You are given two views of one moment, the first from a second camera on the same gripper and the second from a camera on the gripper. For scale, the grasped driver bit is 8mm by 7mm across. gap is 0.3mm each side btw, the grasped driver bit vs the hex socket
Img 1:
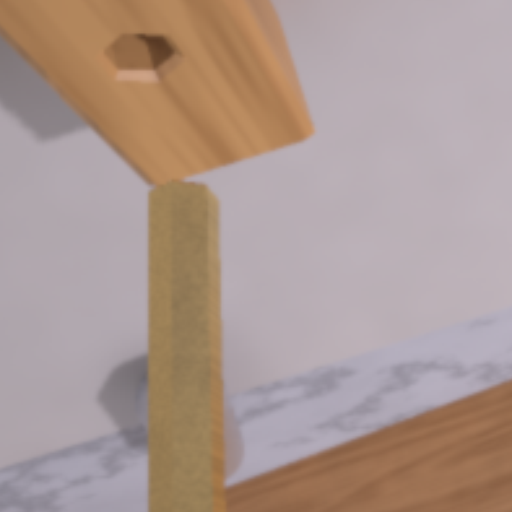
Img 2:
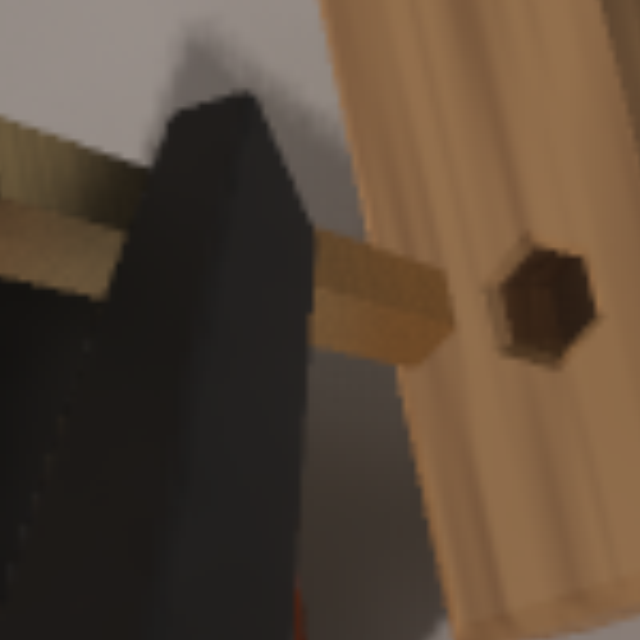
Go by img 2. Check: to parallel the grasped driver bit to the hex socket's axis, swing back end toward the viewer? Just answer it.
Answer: no
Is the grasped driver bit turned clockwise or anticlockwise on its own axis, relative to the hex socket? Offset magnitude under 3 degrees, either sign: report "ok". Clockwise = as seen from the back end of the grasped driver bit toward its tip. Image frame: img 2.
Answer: ok
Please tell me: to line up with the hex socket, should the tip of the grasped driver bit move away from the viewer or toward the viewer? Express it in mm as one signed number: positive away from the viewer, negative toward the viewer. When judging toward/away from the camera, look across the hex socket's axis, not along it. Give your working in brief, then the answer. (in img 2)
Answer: Img 2: tip at (406, 313), hex socket at (542, 300)
Img 1: tip at (184, 192), hex socket at (141, 58)
Let g be the gap along the axis, d the offset away from img 2's camera, and s the offset downward in img 2
s ≈ 1.2 mm
In img 2 it looks 9.6 mm out along the axis: 0.45 g + 0.89 d - 0.01 s = 9.6
In img 1 it looks 15.7 mm out along the axis: 0.81 g + 0.03 d - 0.59 s = 15.7
Solving: g = 20.2 mm, d = 0.6 mm
=> -0.6
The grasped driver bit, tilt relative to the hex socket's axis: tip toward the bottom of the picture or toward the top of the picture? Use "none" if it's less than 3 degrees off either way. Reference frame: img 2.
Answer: down
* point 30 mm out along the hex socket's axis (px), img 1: (199, 268)
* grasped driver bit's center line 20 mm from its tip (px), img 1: (186, 350)
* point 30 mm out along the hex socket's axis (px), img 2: (344, 292)
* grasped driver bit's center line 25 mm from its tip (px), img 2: (294, 281)
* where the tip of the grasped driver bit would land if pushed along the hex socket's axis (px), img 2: (535, 316)
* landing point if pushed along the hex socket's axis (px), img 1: (145, 51)
